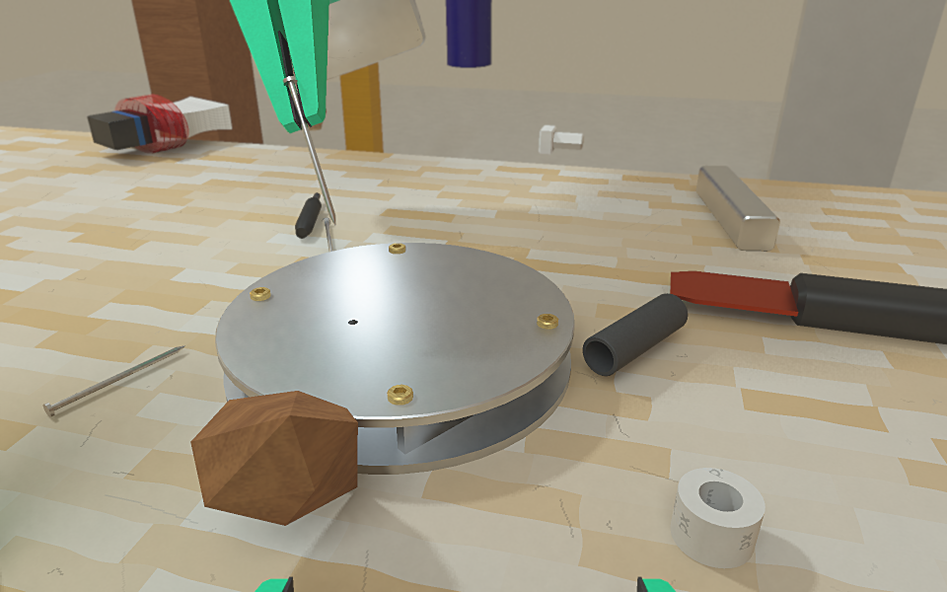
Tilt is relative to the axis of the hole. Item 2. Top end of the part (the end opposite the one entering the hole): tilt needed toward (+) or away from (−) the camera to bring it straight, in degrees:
32°
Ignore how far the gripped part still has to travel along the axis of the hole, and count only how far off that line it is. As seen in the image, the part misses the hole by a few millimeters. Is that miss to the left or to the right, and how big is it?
To the left, 2.3 mm
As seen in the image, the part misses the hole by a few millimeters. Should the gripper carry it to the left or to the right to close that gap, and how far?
To the right, 2.3 mm
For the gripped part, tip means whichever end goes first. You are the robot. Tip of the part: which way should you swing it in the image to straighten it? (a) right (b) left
b
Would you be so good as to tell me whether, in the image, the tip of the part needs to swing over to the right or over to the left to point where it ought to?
It needs to swing 12° over to the left.
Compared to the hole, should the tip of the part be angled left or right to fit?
Left.
